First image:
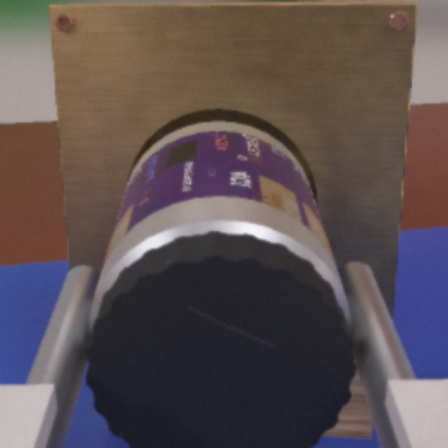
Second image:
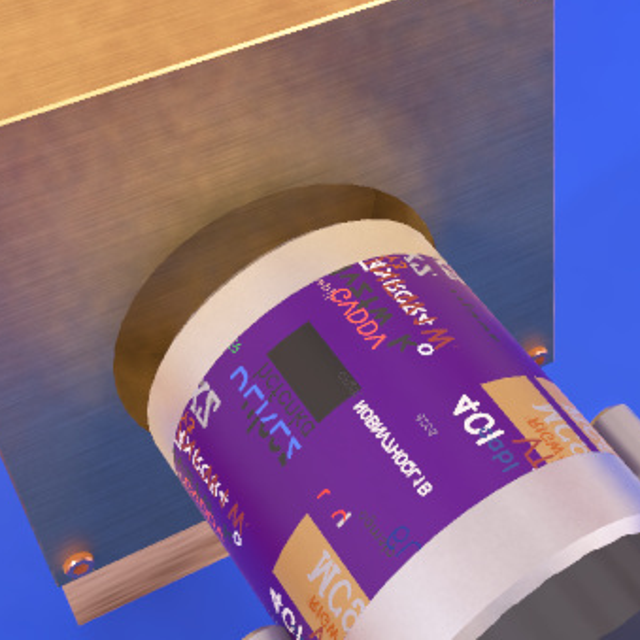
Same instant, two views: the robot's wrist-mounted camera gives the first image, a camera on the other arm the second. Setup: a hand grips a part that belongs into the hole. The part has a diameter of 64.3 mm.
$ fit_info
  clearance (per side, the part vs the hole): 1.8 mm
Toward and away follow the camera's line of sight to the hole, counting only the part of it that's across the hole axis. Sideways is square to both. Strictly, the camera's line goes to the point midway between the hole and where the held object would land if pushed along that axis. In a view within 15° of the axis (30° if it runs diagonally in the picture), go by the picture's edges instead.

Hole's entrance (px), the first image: (219, 205)
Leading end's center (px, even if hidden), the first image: (218, 210)
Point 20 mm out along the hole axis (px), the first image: (212, 223)
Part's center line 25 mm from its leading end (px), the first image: (218, 242)
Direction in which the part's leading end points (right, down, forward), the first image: [0.00, -0.43, 0.90]
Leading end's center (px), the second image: (295, 340)
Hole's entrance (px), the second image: (285, 323)
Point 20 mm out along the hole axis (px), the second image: (326, 390)
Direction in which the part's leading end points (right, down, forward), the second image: [-0.62, -0.62, 0.49]
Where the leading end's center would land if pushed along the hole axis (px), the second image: (285, 323)
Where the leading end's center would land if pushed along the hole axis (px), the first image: (220, 205)

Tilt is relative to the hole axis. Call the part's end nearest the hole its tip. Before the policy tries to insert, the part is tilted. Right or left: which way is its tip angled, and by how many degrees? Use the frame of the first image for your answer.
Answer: Left, 9 degrees

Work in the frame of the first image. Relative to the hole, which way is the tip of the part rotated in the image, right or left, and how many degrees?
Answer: Left, 9 degrees

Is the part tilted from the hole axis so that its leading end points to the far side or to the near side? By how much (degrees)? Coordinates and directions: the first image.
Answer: 4 degrees to the near side

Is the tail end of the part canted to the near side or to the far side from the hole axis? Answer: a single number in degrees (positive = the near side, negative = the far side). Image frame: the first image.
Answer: -4

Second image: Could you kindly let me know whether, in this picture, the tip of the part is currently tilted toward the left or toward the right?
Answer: The tip is tilted toward the left.
